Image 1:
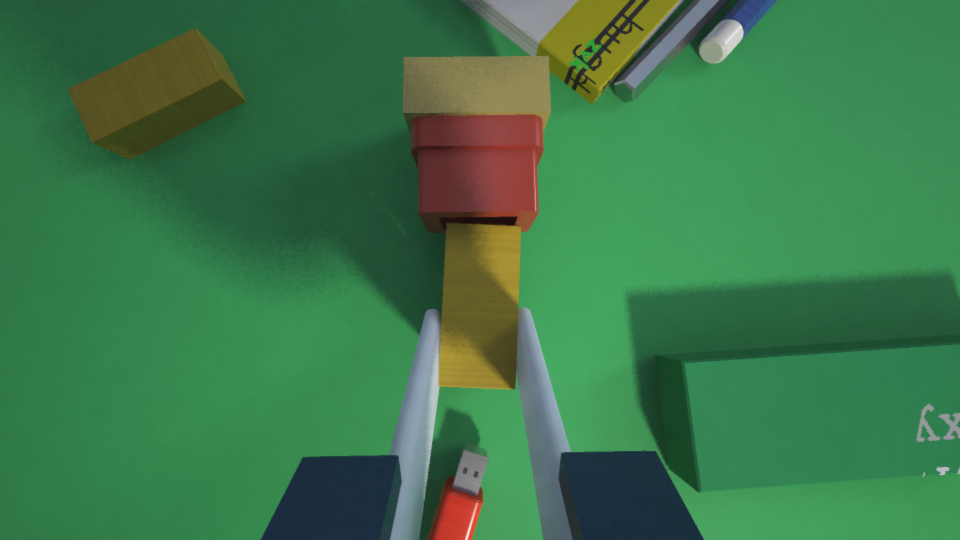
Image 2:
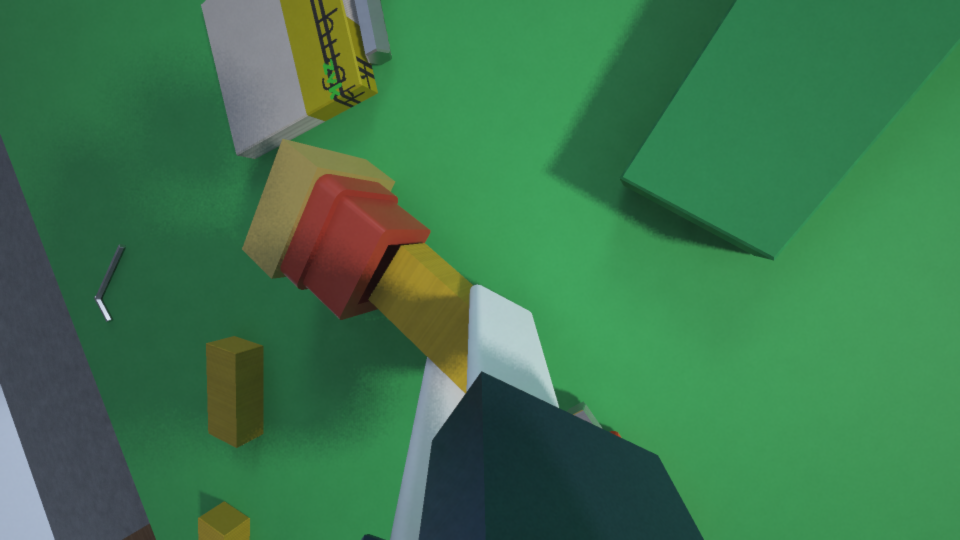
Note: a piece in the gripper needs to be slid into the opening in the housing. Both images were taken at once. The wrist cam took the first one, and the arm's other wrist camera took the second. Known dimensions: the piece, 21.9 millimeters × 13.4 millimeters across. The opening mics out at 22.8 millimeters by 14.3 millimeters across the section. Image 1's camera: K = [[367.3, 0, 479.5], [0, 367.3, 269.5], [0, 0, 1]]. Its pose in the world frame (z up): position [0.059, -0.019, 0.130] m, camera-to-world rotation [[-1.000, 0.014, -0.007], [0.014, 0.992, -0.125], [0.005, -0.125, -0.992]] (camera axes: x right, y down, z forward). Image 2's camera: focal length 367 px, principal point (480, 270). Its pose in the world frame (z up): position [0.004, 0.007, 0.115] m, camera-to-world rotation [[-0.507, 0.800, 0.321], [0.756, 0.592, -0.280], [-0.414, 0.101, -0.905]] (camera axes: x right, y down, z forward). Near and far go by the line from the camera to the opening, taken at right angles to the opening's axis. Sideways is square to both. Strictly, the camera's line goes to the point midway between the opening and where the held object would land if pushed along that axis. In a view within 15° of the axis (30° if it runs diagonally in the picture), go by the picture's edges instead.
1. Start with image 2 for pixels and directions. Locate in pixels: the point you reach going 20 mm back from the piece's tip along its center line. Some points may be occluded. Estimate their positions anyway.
(440, 310)
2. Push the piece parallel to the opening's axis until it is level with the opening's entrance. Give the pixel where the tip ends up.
(394, 268)
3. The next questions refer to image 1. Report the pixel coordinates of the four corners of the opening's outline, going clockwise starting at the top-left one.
(438, 217), (518, 216), (513, 228), (443, 229)
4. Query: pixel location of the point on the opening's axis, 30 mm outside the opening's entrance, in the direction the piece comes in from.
(479, 322)
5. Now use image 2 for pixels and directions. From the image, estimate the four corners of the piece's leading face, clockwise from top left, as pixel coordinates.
(400, 244), (424, 242), (393, 291), (367, 298)
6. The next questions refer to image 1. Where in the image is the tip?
(483, 228)
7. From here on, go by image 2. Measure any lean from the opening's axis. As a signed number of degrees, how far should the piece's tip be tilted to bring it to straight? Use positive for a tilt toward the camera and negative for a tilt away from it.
-3°
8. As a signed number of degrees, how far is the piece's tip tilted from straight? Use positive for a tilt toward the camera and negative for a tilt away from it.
+3°
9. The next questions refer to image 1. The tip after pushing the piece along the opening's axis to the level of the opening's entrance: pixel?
(483, 225)
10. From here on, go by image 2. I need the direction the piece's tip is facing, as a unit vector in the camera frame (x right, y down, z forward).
[-0.74, -0.63, 0.23]
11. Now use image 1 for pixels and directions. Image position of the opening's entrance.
(478, 223)
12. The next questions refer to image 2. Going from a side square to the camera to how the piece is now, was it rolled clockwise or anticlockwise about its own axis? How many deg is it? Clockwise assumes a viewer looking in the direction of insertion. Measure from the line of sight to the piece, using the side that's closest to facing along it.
29 degrees anticlockwise
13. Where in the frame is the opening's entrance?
(387, 273)
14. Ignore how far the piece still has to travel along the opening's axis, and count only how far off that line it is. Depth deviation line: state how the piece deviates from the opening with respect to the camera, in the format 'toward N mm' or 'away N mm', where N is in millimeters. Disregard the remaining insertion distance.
away 1.4 mm
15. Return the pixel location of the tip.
(396, 270)
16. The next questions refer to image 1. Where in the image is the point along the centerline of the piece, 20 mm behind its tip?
(480, 292)
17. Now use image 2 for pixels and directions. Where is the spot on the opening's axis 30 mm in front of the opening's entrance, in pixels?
(456, 332)
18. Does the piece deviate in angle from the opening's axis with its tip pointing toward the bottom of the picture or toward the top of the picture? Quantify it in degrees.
2 degrees up
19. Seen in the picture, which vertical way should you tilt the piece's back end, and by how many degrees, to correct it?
Up, 2°
